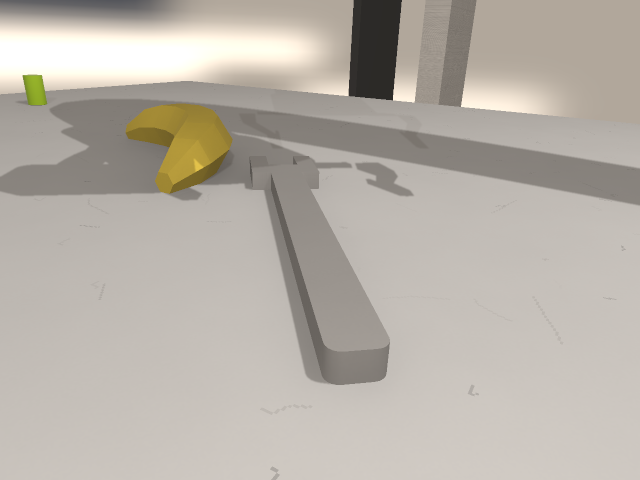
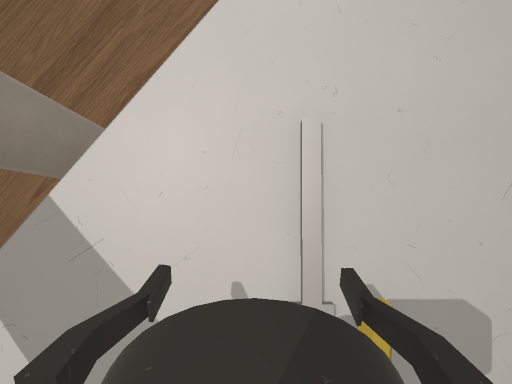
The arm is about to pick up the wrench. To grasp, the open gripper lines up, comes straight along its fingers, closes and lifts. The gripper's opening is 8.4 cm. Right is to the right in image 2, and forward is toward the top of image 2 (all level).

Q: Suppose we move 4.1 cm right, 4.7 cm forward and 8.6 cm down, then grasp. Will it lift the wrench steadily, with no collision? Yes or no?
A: Yes
